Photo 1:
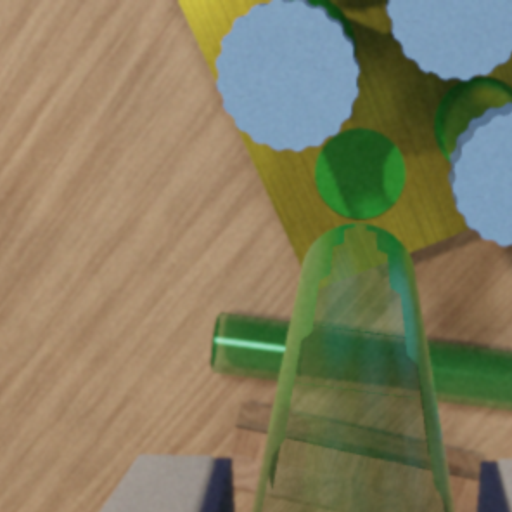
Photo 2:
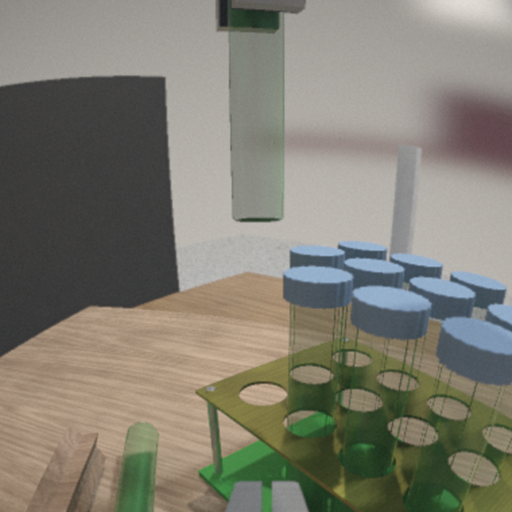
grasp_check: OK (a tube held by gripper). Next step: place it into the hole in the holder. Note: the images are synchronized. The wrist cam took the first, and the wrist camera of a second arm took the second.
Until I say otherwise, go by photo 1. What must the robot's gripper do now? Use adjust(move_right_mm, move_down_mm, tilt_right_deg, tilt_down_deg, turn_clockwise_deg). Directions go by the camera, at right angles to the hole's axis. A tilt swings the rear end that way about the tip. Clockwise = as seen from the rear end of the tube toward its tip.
adjust(0.1, -1.0, 0, 0, 0)

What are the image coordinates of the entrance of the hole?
(360, 175)

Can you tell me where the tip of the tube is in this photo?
(358, 278)

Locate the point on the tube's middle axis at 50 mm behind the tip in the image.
(355, 405)

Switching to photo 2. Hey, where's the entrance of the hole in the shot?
(263, 392)

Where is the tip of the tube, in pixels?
(258, 219)

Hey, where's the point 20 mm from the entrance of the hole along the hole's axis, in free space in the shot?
(262, 354)

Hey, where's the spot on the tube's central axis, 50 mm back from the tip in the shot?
(256, 97)

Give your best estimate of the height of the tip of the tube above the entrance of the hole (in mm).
79.7 mm

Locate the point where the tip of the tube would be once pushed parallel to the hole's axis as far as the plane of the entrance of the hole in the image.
(260, 392)

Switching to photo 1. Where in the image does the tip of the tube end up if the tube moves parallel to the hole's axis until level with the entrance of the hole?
(360, 179)
